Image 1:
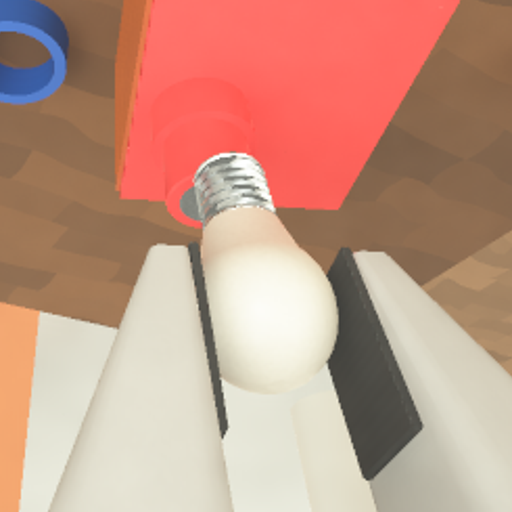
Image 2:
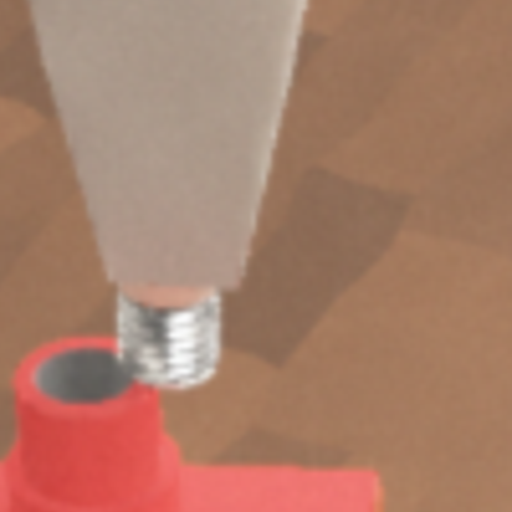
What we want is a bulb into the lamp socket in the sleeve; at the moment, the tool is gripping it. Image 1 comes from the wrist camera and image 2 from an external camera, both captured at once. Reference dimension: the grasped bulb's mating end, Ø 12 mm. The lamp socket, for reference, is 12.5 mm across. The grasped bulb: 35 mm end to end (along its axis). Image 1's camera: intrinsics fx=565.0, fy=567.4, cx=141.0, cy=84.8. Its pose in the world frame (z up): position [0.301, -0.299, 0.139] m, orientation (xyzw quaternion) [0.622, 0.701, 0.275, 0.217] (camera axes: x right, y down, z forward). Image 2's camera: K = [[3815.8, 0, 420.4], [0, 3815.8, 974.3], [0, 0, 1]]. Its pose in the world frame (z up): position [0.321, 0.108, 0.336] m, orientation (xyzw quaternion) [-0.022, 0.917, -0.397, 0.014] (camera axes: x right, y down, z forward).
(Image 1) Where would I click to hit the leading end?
(227,174)

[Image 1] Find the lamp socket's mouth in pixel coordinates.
(213,202)

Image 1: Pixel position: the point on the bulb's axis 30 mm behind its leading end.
(269,348)

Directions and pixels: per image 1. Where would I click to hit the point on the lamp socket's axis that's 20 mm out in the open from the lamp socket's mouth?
(230,305)

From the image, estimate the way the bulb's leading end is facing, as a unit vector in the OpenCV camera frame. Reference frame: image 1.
[-0.06, -0.61, 0.79]

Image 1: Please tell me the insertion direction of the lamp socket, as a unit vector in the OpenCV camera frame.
[-0.04, -0.65, 0.75]

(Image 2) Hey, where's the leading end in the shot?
(168,363)

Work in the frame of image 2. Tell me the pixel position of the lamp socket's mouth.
(85,375)

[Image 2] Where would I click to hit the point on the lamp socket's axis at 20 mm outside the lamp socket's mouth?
(73,231)

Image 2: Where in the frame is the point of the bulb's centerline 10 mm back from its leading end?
(168,292)

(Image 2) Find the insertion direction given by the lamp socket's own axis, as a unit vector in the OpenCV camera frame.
[0.01, 0.73, 0.68]

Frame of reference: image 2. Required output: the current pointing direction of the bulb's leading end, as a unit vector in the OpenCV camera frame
[-0.05, 0.72, 0.69]

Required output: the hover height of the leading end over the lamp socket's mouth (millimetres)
2.0 mm

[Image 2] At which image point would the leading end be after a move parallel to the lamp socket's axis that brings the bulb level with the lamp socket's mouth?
(169,377)

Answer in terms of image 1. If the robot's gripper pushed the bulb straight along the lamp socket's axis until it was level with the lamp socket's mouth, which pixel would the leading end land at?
(226,165)

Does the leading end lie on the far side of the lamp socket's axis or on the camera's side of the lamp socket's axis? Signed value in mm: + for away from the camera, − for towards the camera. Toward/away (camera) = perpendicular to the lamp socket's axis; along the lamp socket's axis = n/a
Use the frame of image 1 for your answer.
-9.5

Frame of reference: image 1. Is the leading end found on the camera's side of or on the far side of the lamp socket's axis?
camera's side

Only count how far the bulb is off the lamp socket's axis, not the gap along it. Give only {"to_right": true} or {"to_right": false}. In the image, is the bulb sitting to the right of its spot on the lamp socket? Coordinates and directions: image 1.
{"to_right": true}

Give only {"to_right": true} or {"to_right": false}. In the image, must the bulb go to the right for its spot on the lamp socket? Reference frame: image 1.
{"to_right": false}

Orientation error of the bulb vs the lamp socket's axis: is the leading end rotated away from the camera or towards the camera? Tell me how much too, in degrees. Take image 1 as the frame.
away, 3°

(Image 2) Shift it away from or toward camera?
Away
